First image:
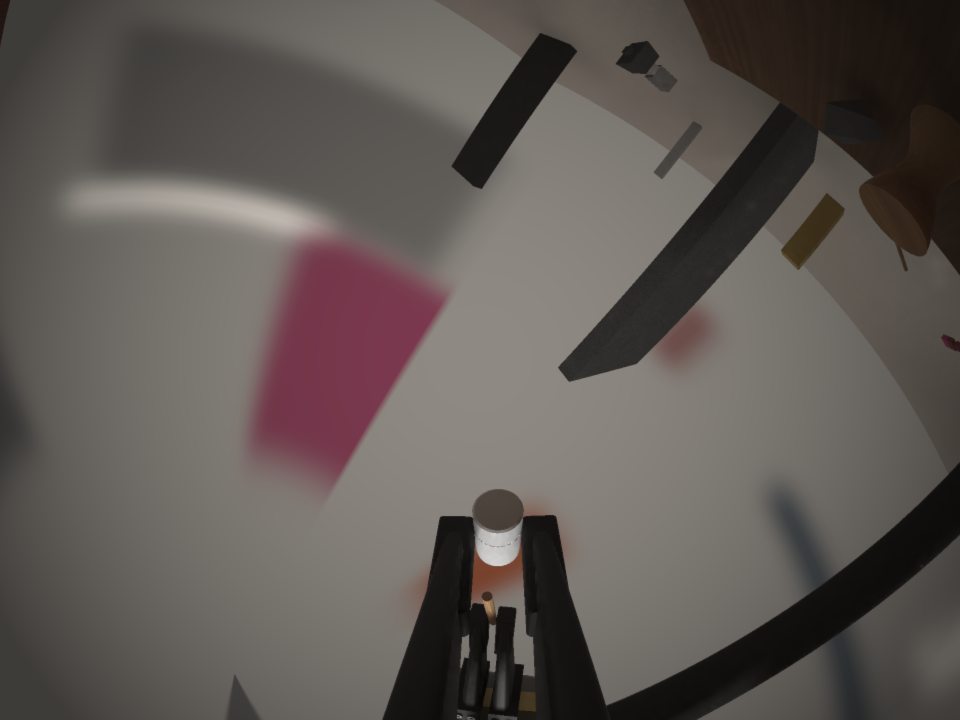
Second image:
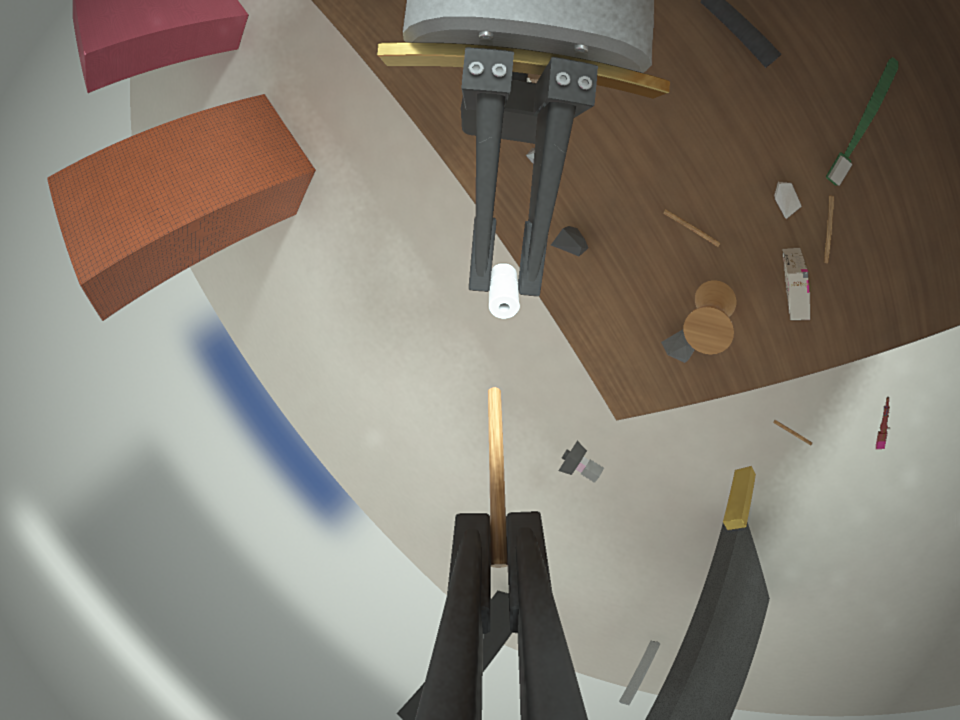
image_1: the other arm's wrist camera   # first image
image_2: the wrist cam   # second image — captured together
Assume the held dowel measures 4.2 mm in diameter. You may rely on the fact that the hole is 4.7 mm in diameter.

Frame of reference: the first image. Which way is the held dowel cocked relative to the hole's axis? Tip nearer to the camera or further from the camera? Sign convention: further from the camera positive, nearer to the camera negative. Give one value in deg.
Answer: -1
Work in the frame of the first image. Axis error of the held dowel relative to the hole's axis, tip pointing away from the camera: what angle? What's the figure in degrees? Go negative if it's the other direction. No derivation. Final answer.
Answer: -1
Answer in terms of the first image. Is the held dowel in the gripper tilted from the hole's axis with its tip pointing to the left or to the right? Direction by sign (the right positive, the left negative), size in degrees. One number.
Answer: -2
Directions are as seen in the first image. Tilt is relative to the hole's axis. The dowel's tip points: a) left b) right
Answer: a
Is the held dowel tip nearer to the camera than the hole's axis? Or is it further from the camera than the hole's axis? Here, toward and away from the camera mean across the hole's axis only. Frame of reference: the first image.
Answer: nearer
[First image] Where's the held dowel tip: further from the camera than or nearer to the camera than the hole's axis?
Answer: nearer
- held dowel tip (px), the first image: (487, 596)
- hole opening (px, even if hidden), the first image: (498, 547)
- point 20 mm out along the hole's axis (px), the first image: (497, 569)
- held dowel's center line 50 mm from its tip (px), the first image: (492, 619)
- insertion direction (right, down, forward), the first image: [-0.04, -0.77, -0.64]
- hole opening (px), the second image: (504, 307)
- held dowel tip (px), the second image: (494, 391)
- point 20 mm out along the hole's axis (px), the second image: (505, 341)
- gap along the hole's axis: 46.5 mm
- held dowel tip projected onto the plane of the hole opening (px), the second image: (494, 301)
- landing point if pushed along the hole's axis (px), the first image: (483, 554)
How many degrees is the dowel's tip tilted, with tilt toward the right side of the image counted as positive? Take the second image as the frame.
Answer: -2°
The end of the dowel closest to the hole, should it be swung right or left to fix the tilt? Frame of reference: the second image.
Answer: It should be swung right.
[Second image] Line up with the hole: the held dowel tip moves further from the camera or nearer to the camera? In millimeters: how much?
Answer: further, 2.9 mm
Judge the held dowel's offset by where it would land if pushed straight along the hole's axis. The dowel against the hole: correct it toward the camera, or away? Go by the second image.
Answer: away
